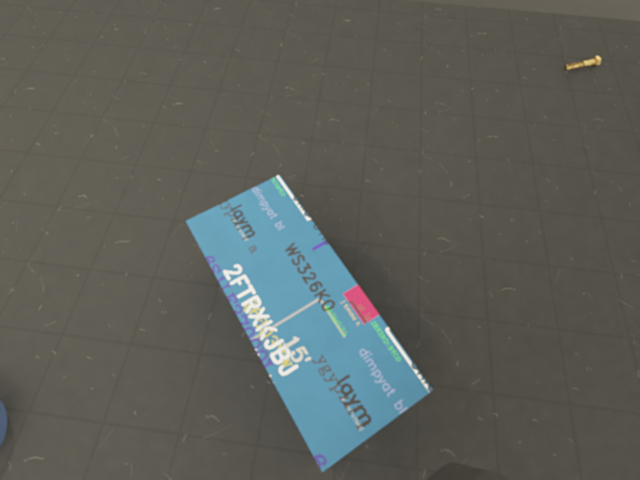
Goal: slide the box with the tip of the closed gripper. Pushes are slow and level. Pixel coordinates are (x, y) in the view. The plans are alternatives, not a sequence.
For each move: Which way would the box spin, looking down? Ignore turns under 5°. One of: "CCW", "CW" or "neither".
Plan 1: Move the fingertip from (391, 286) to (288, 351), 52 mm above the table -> CW
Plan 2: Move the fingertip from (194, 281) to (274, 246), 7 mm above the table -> CW
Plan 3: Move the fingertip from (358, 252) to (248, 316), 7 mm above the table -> CCW
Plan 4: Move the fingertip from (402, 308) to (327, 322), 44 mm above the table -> CW
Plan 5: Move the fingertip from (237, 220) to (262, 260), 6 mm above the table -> neither
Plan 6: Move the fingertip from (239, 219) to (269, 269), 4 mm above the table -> neither
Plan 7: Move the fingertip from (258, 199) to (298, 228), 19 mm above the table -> CW
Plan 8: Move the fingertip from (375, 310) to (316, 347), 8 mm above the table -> CW
